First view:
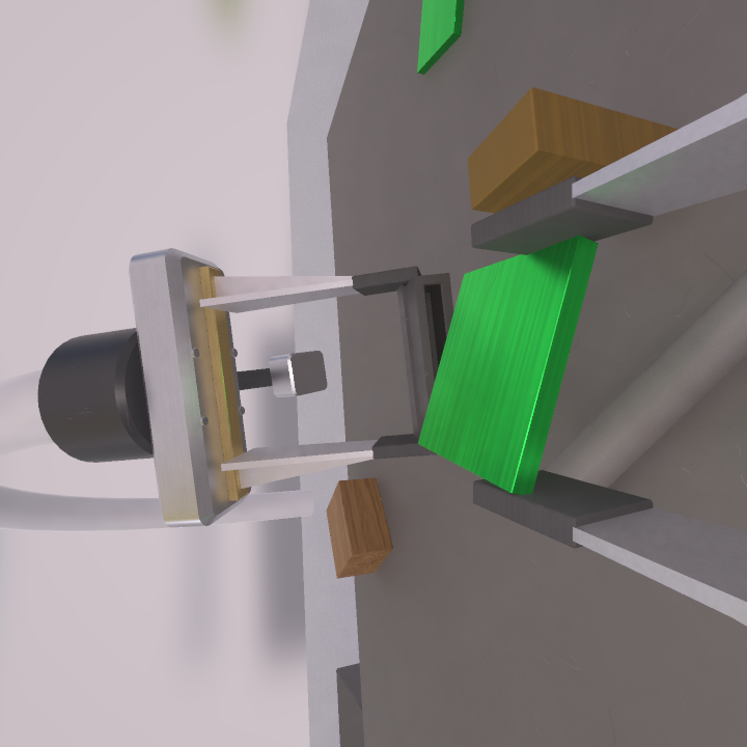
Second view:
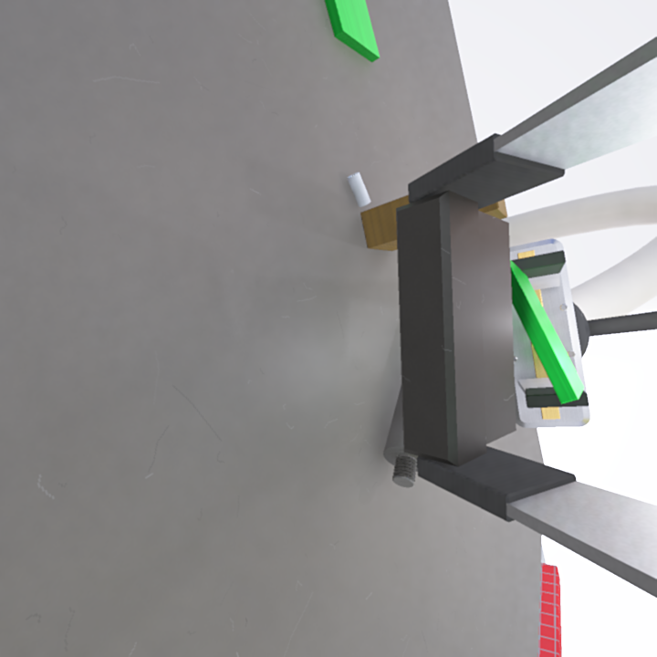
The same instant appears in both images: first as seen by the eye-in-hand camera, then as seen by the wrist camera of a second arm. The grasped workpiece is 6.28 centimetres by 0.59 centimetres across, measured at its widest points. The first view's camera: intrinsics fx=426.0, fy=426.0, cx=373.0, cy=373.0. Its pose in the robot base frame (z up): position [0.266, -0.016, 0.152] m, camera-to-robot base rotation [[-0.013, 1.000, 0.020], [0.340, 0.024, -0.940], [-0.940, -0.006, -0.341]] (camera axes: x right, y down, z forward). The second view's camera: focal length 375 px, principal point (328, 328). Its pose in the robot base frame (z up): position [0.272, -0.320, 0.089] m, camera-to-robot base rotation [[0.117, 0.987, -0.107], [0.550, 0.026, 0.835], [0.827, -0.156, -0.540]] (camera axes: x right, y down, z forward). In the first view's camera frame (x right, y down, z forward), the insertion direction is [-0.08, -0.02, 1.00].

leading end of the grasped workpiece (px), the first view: (448, 360)
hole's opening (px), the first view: (441, 359)
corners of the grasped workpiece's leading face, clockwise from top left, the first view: (464, 274), (478, 279), (432, 447), (417, 443)
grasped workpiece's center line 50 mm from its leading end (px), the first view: (542, 365)
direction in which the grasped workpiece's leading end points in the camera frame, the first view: [-0.30, -0.05, 0.95]
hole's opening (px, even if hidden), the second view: (491, 327)
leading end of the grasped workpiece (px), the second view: (531, 325)
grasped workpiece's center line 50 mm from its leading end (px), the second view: (547, 331)
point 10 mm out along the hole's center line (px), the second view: (503, 326)
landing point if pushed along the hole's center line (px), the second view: (502, 326)
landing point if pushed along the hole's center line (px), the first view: (432, 361)
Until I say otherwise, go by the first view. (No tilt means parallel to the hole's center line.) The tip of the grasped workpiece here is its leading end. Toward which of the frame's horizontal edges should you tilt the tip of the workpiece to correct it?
Toward the bottom edge
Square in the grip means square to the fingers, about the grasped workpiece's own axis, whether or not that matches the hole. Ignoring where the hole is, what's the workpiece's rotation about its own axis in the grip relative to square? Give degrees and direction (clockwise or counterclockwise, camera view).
16.3° clockwise
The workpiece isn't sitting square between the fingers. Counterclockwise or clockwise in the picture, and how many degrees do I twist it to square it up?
Counterclockwise, 16.3°
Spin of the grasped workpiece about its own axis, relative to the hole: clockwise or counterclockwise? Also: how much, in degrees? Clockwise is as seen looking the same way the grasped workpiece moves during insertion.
clockwise, 22.7°
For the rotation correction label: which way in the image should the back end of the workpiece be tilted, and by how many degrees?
Left, 12.8°
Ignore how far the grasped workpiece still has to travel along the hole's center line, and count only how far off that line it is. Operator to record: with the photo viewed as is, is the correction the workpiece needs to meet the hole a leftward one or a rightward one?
Rightward
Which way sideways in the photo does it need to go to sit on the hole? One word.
right
